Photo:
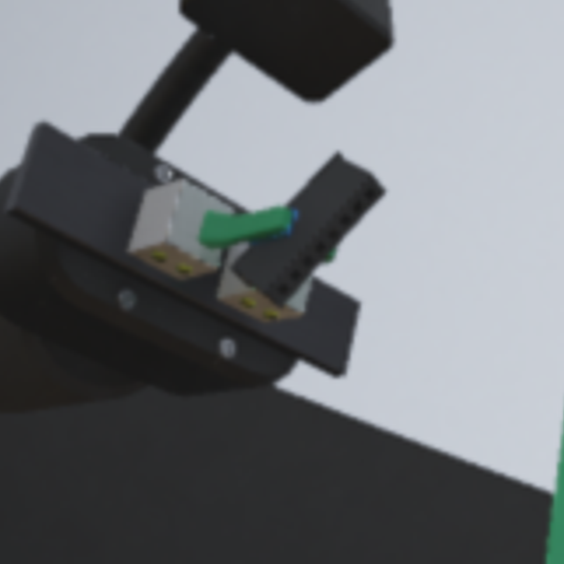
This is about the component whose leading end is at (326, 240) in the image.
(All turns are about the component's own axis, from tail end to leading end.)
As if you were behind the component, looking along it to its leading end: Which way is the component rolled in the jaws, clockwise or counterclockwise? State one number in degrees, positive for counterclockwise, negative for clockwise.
14.5
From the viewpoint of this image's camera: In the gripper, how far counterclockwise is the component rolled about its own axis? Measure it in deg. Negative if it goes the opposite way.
-14.5
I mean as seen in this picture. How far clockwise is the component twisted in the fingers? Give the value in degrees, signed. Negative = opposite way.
14.5
